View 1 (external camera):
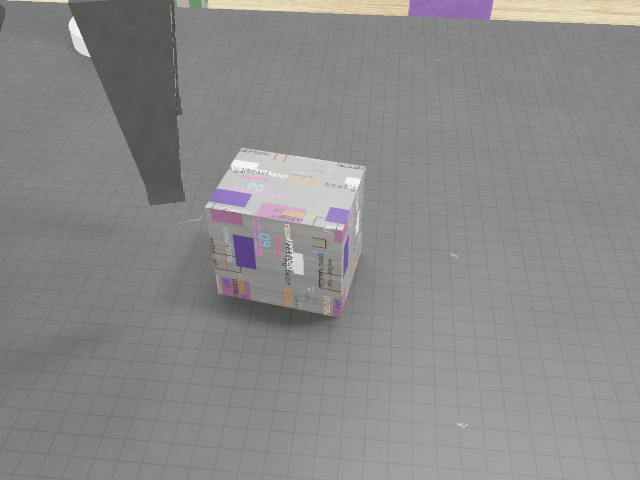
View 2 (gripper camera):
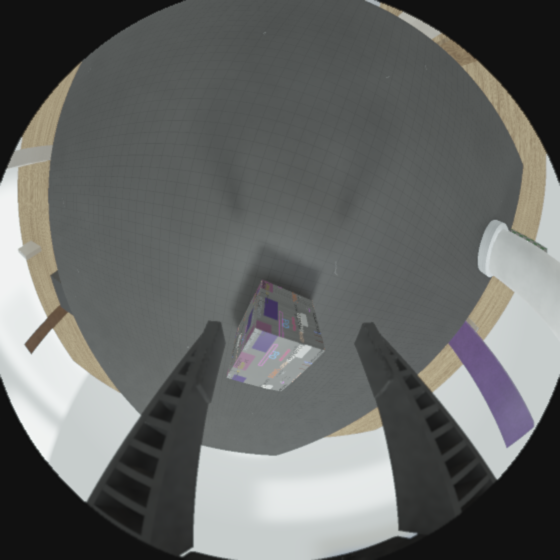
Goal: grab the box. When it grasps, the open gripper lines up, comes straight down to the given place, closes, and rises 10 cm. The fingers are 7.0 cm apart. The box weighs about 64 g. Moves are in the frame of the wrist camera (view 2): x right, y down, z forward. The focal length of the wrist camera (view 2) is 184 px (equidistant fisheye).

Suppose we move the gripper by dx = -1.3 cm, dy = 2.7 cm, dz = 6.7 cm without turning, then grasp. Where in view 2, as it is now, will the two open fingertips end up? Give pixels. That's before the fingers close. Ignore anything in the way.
(233, 340) and (311, 342)

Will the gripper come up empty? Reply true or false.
false

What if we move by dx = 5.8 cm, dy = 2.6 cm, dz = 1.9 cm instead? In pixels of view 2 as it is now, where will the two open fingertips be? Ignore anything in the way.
(326, 362) and (410, 351)

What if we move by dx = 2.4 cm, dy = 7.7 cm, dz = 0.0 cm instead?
(273, 440) and (372, 427)

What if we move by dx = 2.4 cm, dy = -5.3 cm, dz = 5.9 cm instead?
(274, 247) and (355, 251)

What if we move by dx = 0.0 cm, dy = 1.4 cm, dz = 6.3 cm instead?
(246, 327) and (327, 328)
